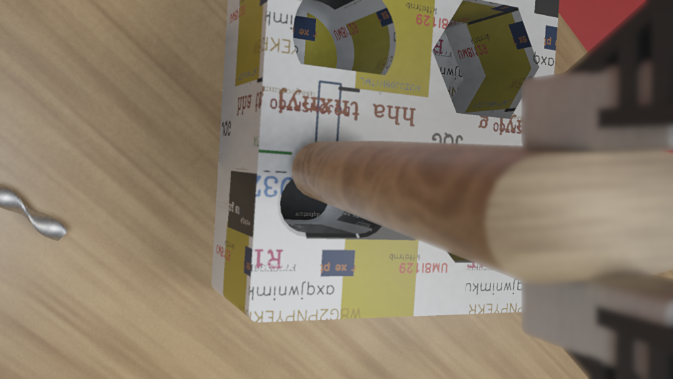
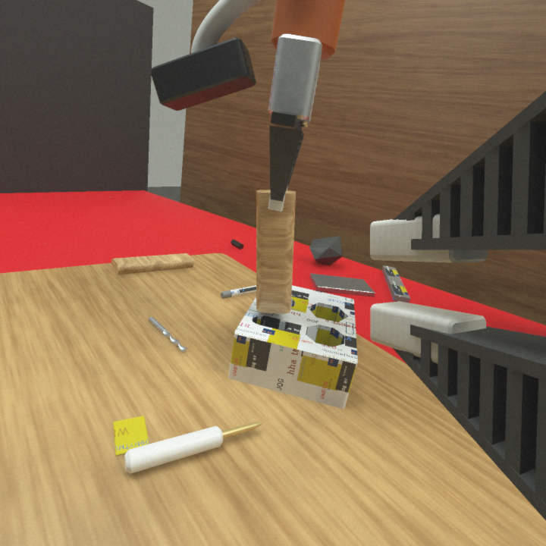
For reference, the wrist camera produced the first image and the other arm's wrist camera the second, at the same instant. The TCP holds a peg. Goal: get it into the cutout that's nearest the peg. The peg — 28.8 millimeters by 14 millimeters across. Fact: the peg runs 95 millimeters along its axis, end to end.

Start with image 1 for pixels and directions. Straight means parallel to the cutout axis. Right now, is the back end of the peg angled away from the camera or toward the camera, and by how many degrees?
Toward the camera, 8 degrees
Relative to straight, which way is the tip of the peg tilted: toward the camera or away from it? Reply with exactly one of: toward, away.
away
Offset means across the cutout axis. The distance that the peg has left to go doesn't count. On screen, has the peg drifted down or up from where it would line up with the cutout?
Up
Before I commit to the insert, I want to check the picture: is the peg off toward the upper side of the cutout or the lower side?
It's off toward the upper side in the picture.
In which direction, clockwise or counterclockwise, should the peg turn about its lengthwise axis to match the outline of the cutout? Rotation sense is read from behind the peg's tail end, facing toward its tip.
Clockwise
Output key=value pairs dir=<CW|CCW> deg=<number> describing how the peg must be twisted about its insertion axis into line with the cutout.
dir=CW deg=5
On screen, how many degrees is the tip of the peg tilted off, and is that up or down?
3°, up
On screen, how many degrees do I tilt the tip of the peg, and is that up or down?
3°, down
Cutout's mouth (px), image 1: (335,204)
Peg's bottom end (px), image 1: (348,169)
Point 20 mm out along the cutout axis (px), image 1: (370,211)
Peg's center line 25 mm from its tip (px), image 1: (382,175)
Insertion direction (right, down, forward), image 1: [-0.41, -0.06, 0.91]
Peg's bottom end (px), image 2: (273,309)
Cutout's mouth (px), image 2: (270,322)
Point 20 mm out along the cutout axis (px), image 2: (274,299)
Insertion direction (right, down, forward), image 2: [-0.16, 0.92, 0.35]
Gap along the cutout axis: 0.007 m
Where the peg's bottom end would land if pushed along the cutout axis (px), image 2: (272,316)
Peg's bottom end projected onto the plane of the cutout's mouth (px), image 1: (336,168)
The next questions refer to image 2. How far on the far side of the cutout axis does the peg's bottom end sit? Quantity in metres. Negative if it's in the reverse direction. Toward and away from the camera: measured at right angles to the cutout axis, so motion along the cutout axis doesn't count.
0.009
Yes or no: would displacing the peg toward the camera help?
Yes
